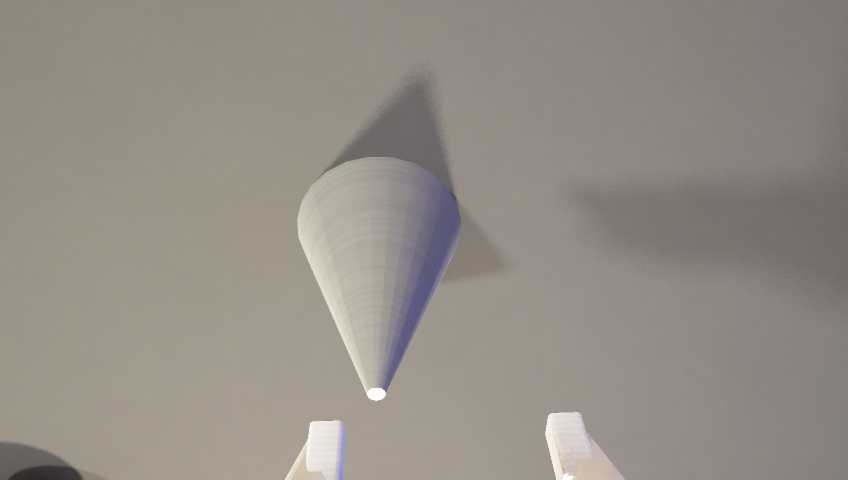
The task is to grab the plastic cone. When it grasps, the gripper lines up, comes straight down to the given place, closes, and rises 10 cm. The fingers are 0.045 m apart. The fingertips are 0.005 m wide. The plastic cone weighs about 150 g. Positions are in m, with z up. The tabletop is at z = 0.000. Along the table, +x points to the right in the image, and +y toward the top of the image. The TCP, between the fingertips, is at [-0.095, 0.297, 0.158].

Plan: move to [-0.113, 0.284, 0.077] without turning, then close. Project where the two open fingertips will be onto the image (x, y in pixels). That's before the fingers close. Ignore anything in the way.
[308, 262] and [442, 259]

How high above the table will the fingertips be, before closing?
0.077 m

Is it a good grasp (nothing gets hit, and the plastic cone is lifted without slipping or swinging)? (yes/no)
no

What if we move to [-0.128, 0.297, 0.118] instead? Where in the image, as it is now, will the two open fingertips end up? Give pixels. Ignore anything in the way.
[230, 313] and [396, 308]

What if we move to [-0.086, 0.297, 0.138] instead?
[385, 364] and [566, 358]
